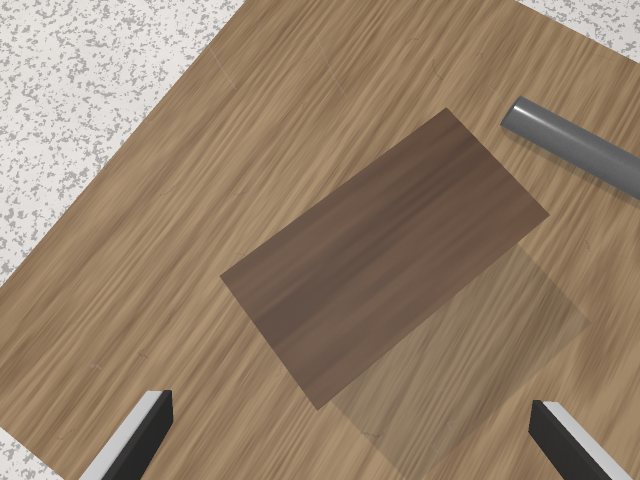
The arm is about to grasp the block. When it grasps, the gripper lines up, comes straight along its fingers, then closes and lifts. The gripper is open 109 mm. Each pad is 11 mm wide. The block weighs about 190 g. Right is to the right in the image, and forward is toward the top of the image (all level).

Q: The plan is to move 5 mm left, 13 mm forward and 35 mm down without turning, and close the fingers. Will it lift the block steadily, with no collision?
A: No

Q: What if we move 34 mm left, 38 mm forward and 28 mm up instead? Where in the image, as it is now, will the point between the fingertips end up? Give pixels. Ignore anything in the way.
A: (225, 273)

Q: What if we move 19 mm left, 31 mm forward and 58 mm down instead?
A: (299, 314)

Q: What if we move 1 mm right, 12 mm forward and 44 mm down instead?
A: (344, 358)

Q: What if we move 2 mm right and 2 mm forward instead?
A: (356, 404)

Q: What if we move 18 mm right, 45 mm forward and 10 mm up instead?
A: (408, 259)

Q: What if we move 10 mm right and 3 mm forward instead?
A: (384, 398)
